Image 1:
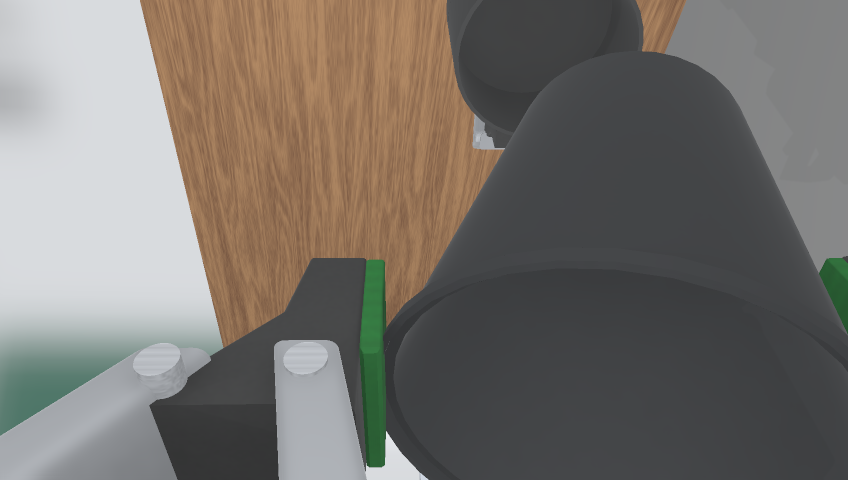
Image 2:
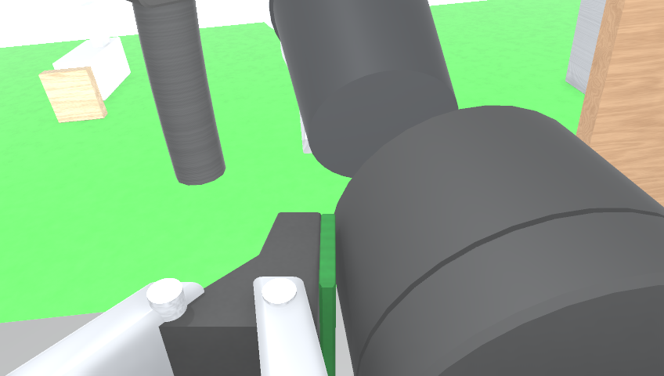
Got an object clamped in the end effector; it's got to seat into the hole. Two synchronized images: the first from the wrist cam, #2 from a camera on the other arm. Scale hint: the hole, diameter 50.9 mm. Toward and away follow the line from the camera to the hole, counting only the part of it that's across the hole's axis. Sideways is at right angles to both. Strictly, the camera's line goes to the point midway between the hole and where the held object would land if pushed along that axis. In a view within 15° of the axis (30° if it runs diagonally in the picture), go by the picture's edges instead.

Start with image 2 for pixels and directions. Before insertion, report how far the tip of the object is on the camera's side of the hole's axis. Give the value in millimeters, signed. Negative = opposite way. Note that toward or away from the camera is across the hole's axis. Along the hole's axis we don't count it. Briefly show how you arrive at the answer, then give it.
Image 2: tip at (383, 131), hole at (461, 229)
Image 1: tip at (625, 156), hole at (547, 57)
Let g be the gap along the axis, d the offset away from image 2's camera, and s the offset to the right in image 2
s ≈ -5.3 mm
In image 2 it looks 36.5 mm out along the axis: 0.71 g - 0.7 d - 0.03 s = 36.5
In image 1 it looks 25.6 mm out along the axis: 0.46 g + 0.76 d + 0.46 s = 25.6
Solving: g = 54.8 mm, d = 3.7 mm
Answer: -3.7
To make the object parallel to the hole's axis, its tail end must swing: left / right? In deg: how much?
left, 9 degrees
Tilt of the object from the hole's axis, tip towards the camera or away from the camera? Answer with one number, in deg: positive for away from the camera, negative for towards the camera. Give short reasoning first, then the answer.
Tip at (383, 131)
50 mm back along its center line: (356, 34)
If it were straight, that would be at (354, 73)
The difference has a component of 35.2 px towards the camera
At about 2.52 px/mm, that's 35.2 / 2.52 = 14.0 mm
Its tail end leans asin(14.0 / 50) = 16° that way, so its tip points away from the camera
Answer: 16
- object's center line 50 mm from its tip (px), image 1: (611, 328)
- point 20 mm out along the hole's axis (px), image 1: (562, 90)
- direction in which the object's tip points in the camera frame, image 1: [0.29, -0.62, 0.73]
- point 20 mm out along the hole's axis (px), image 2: (430, 176)
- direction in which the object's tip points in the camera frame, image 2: [0.13, 0.79, -0.60]
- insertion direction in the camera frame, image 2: [0.14, 0.55, -0.82]
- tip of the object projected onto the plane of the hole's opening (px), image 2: (444, 252)
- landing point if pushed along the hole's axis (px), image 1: (570, 48)
